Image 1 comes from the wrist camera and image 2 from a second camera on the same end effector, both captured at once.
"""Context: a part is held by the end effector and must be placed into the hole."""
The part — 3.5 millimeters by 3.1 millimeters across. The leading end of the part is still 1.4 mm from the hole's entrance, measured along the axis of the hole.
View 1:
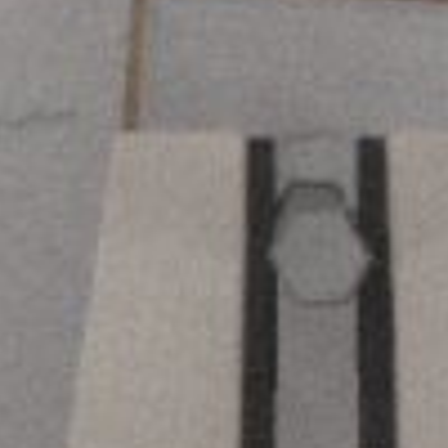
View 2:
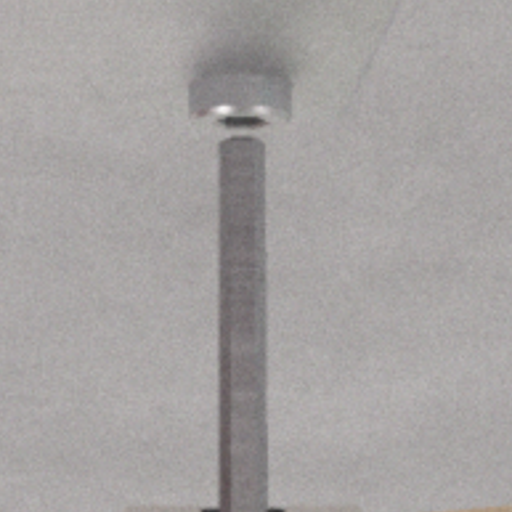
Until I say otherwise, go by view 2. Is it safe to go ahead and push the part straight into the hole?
No. Twist the part 3° clockwise, as seen from its back end. Then push it straight in.
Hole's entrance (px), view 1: [314, 217]
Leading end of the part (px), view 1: [312, 220]
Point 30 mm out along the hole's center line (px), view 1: [318, 233]
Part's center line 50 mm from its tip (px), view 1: [320, 252]
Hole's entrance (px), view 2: [240, 123]
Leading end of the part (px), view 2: [241, 140]
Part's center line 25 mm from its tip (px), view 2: [242, 486]
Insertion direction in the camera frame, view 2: [0.00, -0.93, 0.35]
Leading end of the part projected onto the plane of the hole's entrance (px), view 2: [241, 122]
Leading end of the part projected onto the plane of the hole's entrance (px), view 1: [312, 220]
